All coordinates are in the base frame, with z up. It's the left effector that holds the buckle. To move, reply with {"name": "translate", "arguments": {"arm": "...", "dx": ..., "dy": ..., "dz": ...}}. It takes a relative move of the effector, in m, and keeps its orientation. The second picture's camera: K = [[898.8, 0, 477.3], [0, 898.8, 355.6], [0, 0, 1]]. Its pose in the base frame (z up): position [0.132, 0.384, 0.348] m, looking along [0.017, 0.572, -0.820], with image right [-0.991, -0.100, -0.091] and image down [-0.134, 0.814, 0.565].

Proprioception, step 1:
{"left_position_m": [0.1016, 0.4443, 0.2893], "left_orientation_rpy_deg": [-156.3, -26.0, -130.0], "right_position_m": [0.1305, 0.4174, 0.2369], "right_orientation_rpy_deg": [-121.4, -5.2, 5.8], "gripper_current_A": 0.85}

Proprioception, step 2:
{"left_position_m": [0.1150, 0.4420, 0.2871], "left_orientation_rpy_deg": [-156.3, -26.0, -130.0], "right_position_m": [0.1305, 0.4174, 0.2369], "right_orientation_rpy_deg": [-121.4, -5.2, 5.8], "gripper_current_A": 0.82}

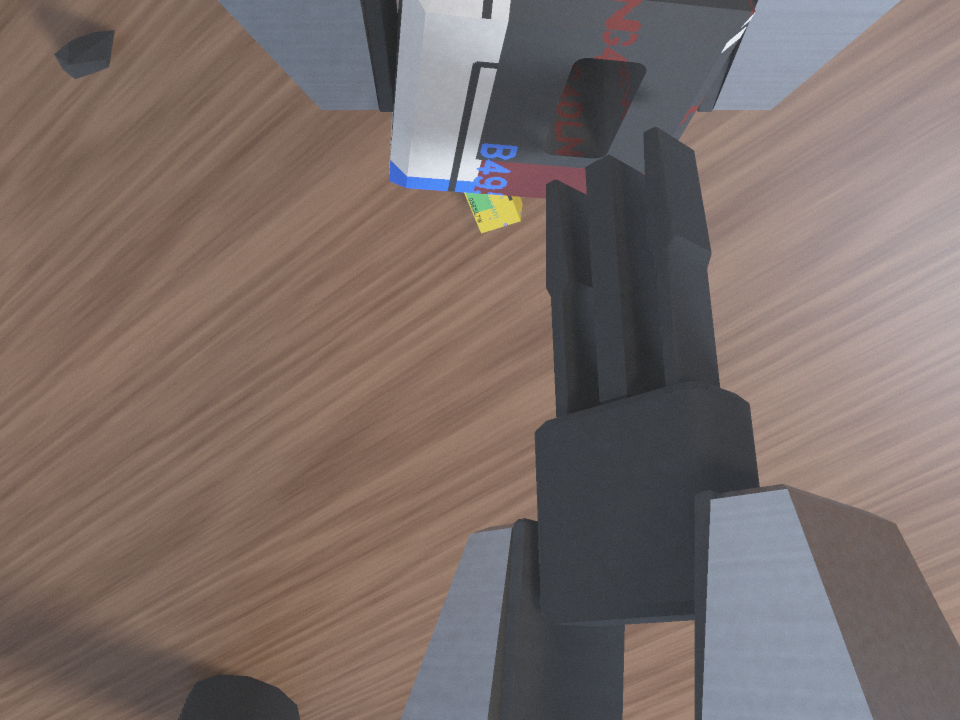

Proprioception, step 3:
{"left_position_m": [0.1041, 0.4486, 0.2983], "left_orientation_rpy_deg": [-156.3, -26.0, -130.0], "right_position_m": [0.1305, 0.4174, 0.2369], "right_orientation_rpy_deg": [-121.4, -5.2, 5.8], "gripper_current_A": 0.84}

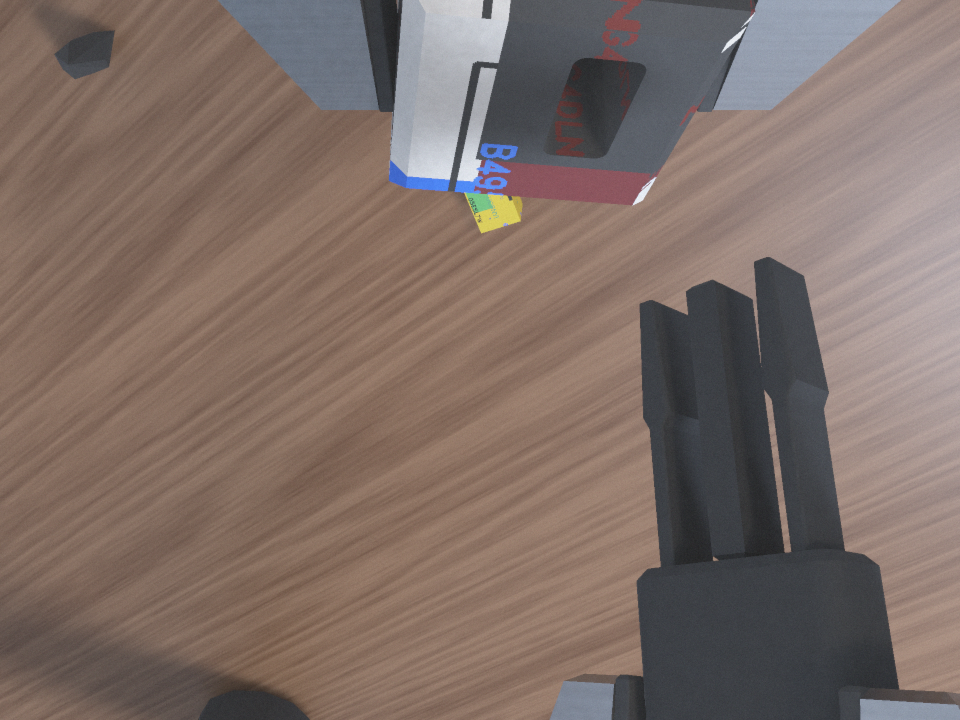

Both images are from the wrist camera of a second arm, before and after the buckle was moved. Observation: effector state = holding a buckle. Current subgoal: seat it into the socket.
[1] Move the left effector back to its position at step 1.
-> {"name": "translate", "arguments": {"arm": "left", "dx": -0.0025, "dy": -0.0043, "dz": -0.0090}}
